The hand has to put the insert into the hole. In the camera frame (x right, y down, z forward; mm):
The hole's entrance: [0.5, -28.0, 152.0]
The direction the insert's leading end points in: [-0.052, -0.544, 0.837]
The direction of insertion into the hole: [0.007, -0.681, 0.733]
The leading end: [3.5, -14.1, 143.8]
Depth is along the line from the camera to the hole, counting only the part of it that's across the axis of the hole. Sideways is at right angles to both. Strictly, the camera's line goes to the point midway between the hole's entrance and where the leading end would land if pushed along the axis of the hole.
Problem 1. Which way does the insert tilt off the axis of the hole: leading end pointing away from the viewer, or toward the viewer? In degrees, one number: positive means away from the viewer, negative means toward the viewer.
10
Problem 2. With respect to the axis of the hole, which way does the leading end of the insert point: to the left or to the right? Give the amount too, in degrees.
left, 4°
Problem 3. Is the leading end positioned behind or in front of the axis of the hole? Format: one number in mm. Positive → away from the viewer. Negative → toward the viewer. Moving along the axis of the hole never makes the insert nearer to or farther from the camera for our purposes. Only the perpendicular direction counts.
4.7
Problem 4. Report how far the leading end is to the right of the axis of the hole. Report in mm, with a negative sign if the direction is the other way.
3.1
